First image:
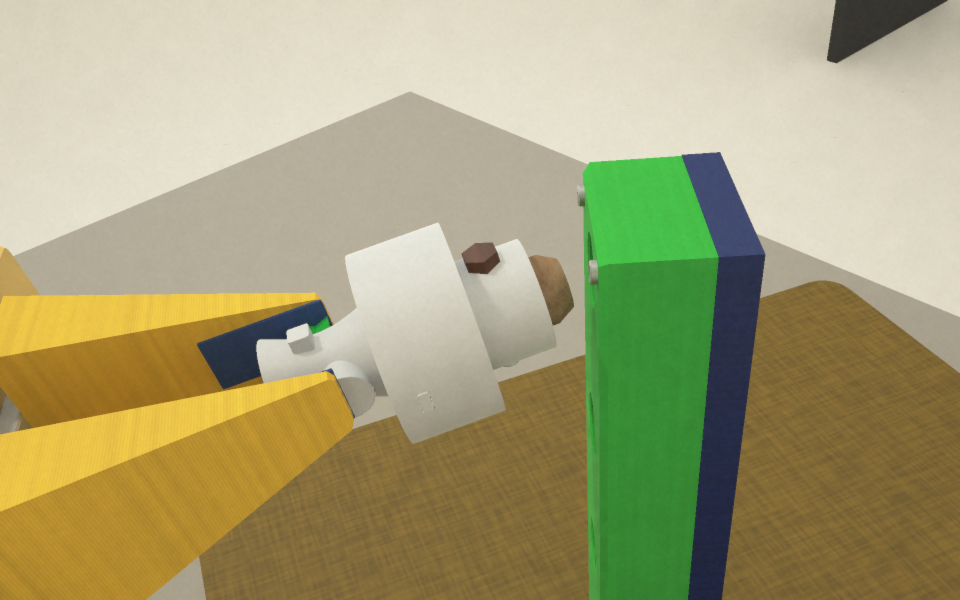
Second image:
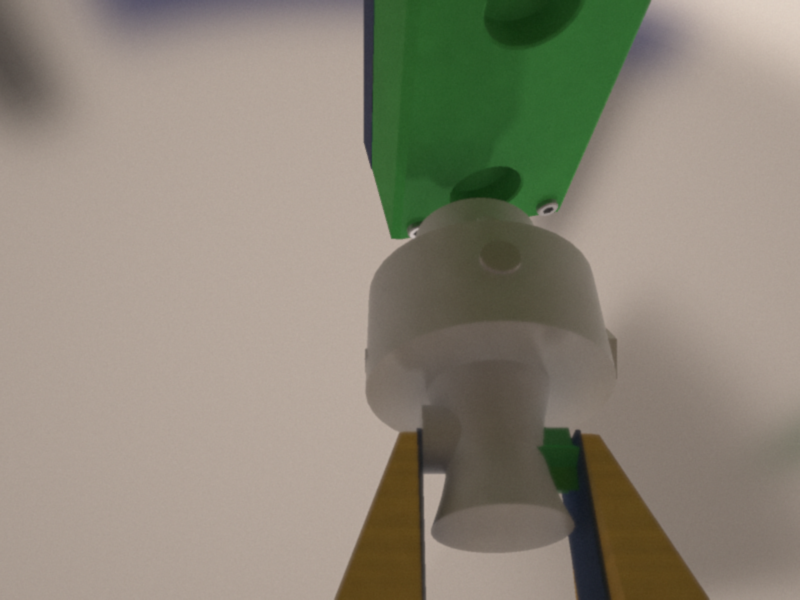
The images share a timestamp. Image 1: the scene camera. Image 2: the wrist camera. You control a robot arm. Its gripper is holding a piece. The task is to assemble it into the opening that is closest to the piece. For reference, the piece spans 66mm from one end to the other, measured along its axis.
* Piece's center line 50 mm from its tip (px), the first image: x=346, y=361
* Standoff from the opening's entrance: 6.1 mm
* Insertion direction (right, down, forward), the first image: [1.00, -0.06, -0.06]
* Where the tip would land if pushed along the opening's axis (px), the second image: x=464, y=196
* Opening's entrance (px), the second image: x=485, y=191
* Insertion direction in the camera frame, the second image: [-0.24, -0.86, 0.45]
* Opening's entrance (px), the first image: x=590, y=269
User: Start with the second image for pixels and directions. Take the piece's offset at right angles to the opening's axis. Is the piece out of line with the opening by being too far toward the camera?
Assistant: Yes
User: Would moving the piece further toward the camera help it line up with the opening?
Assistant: No
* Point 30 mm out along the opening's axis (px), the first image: x=455, y=278
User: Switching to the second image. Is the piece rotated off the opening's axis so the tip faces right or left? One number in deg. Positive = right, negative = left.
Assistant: 10
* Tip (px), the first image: x=564, y=282
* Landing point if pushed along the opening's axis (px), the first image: x=592, y=281
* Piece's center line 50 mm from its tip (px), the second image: x=493, y=435
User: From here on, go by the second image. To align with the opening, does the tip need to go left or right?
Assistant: Right
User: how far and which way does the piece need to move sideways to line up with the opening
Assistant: 4.5 mm right
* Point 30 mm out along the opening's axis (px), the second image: x=530, y=313
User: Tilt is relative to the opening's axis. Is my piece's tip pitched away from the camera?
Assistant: Yes.
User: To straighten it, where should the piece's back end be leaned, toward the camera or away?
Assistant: It should be leaned away from the camera.
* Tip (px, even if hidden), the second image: x=472, y=219
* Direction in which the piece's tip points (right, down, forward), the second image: [0.00, -0.78, 0.62]
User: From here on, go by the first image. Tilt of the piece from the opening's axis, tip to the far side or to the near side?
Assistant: Far side
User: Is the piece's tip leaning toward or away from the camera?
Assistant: It's leaning away from the camera.
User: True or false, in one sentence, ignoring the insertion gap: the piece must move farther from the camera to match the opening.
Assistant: True, it must move farther from the camera.
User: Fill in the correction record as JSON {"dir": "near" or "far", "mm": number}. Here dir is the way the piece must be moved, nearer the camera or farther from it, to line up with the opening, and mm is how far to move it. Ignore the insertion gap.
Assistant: {"dir": "far", "mm": 4.0}
